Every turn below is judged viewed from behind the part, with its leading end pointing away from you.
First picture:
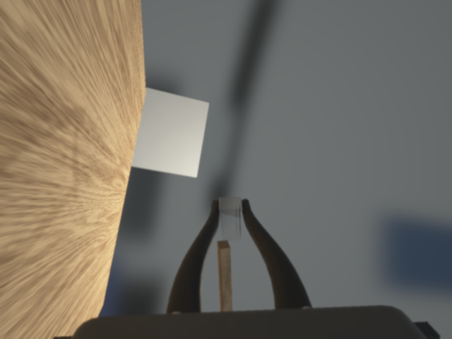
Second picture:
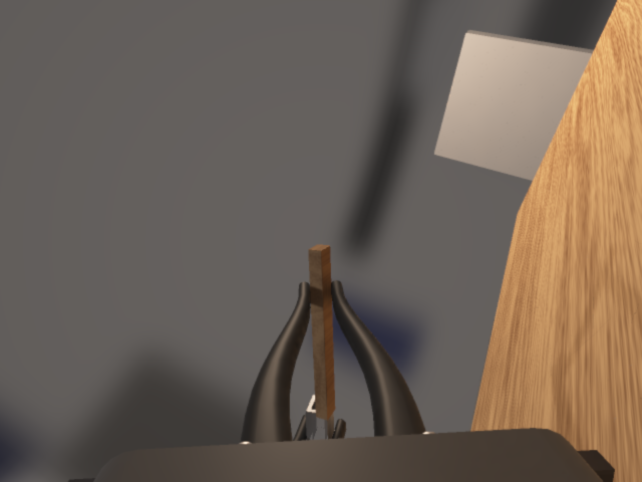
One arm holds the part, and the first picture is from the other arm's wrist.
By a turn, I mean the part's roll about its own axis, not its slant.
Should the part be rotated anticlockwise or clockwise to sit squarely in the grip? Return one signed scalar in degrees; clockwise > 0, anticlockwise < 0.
-28
